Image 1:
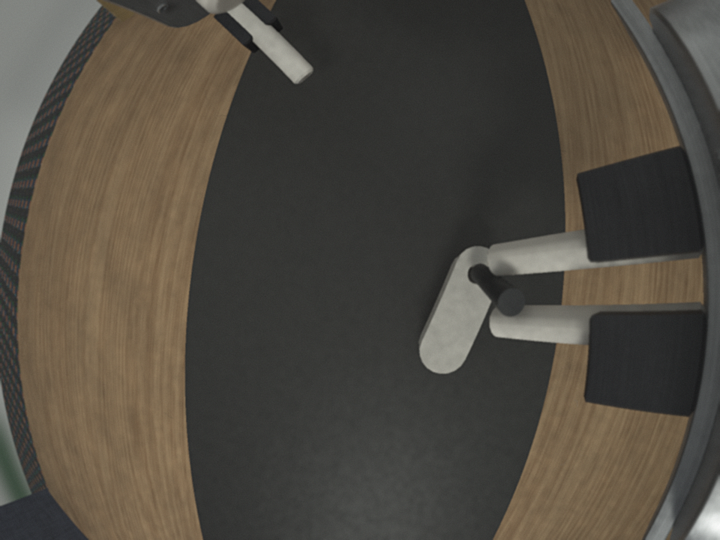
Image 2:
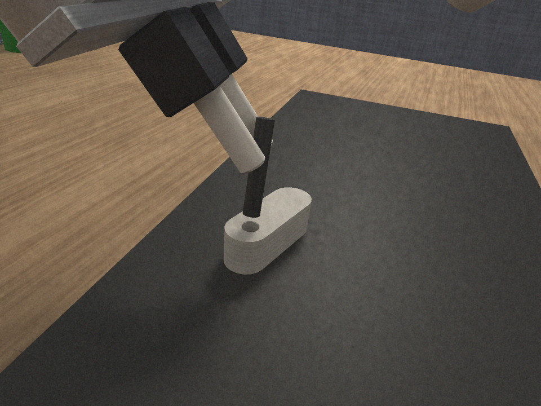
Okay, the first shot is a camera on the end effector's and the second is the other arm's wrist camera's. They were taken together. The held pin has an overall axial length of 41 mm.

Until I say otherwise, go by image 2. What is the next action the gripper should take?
Swing the held pin's tail end 4° left and 14° to the near side, pivoting on its tip. Then guide it straight in.
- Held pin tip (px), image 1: [480, 273]
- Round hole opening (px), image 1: [476, 274]
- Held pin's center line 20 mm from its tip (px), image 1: [492, 284]
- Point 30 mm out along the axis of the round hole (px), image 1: [496, 267]
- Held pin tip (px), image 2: [251, 214]
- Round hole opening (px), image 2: [250, 226]
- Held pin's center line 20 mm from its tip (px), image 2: [257, 169]
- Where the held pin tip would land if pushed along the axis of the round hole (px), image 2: [250, 226]
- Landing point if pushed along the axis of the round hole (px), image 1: [476, 274]
